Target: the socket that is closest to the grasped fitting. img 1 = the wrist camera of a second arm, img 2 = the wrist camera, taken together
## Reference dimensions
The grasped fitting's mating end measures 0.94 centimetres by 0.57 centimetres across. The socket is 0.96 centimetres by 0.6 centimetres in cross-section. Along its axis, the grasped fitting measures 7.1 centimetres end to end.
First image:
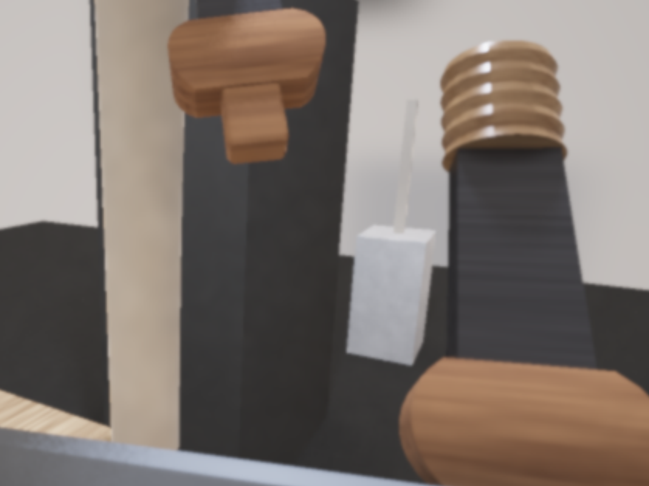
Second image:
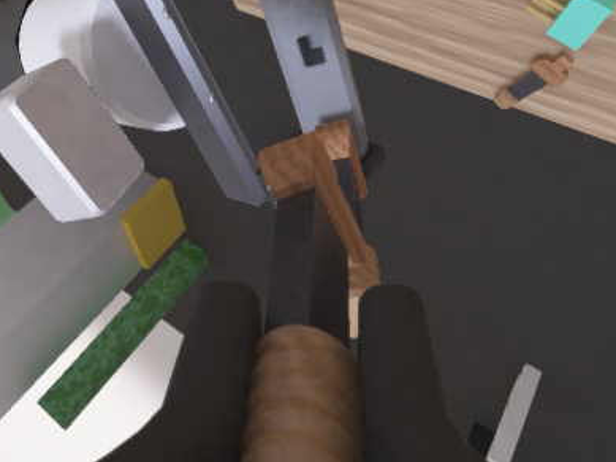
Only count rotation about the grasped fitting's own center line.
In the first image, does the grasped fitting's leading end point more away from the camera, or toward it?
Toward
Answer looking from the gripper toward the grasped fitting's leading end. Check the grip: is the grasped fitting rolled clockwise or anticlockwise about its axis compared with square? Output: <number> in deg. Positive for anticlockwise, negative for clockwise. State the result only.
22
